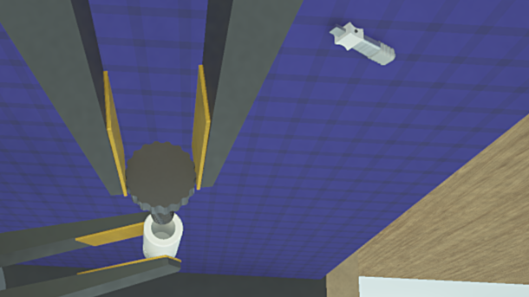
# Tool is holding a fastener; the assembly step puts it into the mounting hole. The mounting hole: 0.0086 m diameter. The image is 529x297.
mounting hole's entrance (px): (163, 227)
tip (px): (162, 213)
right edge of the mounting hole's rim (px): (175, 229)
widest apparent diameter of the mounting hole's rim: 25 px
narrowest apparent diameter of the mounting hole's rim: 24 px
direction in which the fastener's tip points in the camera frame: [-0.06, 0.31, 0.95]
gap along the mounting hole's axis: 8.4 mm
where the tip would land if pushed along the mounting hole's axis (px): (161, 221)
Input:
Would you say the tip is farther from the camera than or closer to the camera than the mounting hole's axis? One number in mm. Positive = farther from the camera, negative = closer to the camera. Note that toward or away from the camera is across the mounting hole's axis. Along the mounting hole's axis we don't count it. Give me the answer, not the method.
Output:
2.2
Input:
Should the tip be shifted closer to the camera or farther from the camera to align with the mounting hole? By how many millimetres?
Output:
2.2 mm closer
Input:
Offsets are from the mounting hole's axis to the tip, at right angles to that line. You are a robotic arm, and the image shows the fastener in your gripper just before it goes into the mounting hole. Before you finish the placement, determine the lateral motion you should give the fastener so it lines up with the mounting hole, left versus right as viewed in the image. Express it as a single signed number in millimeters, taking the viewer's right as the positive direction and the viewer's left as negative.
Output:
+0.9 mm
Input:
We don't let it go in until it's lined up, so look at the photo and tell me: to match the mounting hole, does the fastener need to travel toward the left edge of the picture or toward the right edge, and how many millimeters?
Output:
Toward the right edge, 0.9 mm
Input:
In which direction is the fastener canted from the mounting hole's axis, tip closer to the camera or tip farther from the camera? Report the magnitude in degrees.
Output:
1° farther
